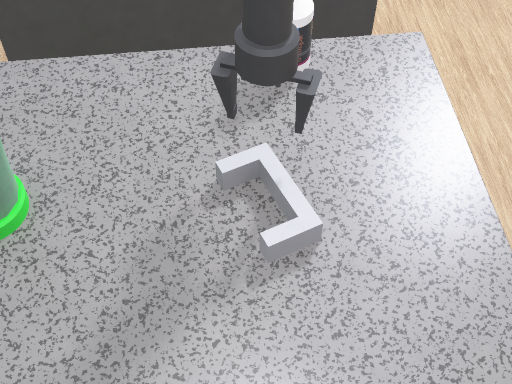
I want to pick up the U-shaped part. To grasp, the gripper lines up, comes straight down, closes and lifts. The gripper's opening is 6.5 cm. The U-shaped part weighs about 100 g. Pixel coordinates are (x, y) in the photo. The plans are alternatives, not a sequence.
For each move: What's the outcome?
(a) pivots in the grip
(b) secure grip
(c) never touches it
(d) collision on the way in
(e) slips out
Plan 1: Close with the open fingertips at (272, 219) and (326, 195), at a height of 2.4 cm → b
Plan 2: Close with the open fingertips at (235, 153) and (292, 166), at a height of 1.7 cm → e
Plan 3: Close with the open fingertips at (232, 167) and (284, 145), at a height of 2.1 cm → d
